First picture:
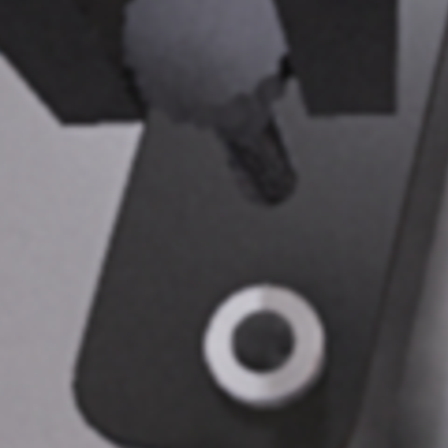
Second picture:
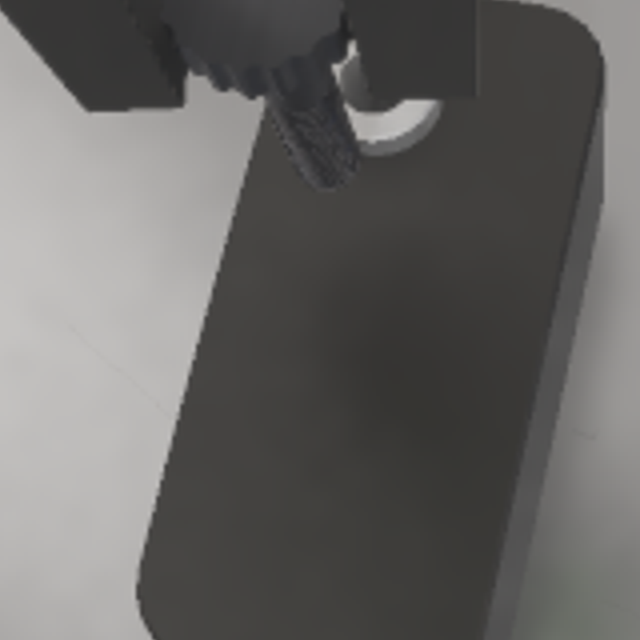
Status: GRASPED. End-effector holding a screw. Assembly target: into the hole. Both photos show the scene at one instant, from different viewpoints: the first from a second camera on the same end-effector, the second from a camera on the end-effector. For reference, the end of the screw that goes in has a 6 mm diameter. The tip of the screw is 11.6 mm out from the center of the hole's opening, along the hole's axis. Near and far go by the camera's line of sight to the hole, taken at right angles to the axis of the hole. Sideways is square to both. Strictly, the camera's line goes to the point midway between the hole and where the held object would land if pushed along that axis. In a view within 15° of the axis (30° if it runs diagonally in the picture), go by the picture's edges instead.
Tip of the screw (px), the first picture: [269, 181]
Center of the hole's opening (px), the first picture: [262, 341]
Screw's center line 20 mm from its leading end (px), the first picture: [234, 94]
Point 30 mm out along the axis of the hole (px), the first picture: [205, 249]
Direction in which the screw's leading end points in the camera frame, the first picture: [0.01, 0.28, 0.96]
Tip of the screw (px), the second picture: [328, 160]
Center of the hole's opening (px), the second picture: [375, 80]
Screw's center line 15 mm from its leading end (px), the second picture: [299, 86]
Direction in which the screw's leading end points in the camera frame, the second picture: [0.01, 0.28, 0.96]
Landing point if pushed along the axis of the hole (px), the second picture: [347, 210]
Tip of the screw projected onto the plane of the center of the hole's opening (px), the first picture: [286, 221]

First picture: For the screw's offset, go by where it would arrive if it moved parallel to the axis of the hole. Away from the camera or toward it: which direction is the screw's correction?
Toward the camera.

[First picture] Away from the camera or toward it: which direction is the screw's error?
Away from the camera.
